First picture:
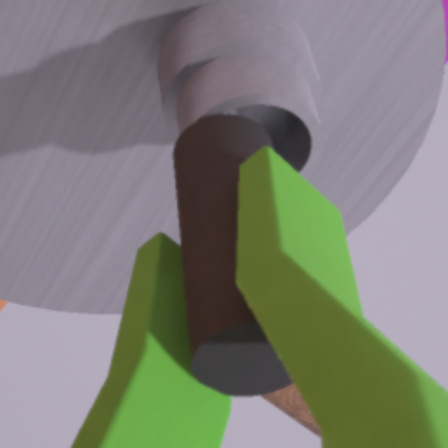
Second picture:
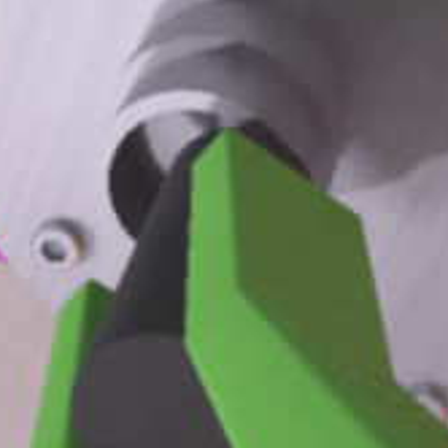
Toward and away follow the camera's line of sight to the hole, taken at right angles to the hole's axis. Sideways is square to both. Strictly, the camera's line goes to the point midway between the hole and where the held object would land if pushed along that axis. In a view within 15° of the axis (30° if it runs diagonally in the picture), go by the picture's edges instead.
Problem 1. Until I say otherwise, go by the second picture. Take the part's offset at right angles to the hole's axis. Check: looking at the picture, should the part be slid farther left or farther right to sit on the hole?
Farther left

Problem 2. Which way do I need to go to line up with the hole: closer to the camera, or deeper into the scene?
Deeper into the scene.

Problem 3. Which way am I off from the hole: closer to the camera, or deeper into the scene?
Closer to the camera.

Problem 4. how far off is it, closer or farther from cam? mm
closer, 2.0 mm

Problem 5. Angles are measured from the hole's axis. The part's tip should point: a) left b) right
b

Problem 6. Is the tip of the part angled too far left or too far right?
Too far left

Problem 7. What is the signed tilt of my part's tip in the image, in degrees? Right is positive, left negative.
-2°
